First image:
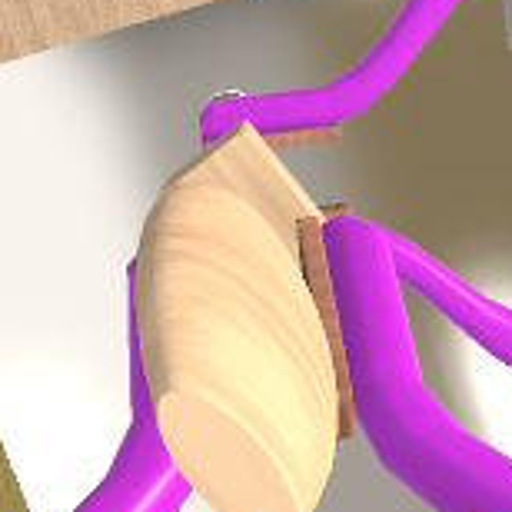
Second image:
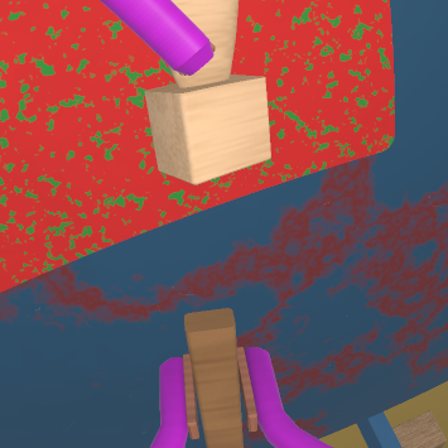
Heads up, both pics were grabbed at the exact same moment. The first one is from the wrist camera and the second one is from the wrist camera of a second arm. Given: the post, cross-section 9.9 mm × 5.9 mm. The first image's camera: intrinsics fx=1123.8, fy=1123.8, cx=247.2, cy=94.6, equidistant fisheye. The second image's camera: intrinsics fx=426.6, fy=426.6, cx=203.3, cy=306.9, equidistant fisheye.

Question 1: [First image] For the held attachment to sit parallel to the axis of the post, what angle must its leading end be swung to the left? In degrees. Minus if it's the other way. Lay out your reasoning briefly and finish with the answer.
Leading end at (249, 206)
50 mm back along its center line: (237, 353)
If it were straight, that would be at (268, 335)
The difference has a component of 30.9 px to the left
At about 17.68 px/mm, that's 30.9 / 17.68 = 1.7 mm
Its back end leans asin(1.7 / 50) = 2° that way, so its leading end points to the right
So: 2
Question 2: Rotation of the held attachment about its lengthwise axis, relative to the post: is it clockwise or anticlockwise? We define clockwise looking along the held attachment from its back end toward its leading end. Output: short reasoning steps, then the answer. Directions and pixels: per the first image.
Across its leading end, its midline runs from (208, 237) to (290, 173)
Matched to the post, that would run from (197, 212) to (301, 199)
So it's rolled about 31° anticlockwise
So: Anticlockwise
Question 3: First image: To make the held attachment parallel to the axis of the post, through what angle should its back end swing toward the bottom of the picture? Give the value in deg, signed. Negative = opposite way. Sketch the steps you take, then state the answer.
Leading end at (249, 206)
50 mm back along its center line: (237, 353)
If it were straight, that would be at (268, 335)
The difference has a component of 17.9 px toward the bottom of the picture
At about 16.9 px/mm, that's 17.9 / 16.9 = 1.1 mm
Its back end leans asin(1.1 / 50) = 1° that way, so its leading end points toward the top of the picture
So: -1
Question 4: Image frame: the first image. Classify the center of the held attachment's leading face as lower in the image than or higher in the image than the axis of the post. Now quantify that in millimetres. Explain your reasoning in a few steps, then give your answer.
Leading end at (249, 206), post at (232, 200)
Gap along the axis ≈ 32.5 mm
Pushed straight on, it lands at (243, 169)
Its miss has a component of 31.2 px toward the top of the picture
Scale that way ≈ 7.67 px/mm
Offset = 31.2 / 7.67 = 4.1 mm
So: Higher, 4.1 mm
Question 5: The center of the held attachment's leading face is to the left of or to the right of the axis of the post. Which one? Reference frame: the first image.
Right
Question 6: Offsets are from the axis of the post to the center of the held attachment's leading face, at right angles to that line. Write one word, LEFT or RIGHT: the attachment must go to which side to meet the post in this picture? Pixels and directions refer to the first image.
LEFT
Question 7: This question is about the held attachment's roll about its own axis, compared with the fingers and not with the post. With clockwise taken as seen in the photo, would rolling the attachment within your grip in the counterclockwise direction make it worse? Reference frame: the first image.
Yes
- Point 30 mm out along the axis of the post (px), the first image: (234, 241)
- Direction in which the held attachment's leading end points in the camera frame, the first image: [0.01, -0.07, 1.00]
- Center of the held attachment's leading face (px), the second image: (214, 164)
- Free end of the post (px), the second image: (209, 319)
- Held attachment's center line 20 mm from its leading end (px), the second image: (198, 34)
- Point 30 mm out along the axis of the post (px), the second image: (191, 177)
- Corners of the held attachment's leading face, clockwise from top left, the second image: (156, 171), (230, 147), (273, 159), (194, 186)
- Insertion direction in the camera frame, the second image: [0.10, 0.77, 0.63]
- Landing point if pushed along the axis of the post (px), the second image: (229, 323)
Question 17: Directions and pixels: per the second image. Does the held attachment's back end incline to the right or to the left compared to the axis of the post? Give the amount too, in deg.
Left, 1°
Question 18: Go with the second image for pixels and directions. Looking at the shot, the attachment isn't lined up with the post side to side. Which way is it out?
Right
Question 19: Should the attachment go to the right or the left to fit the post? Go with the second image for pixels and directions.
It should go to the left.
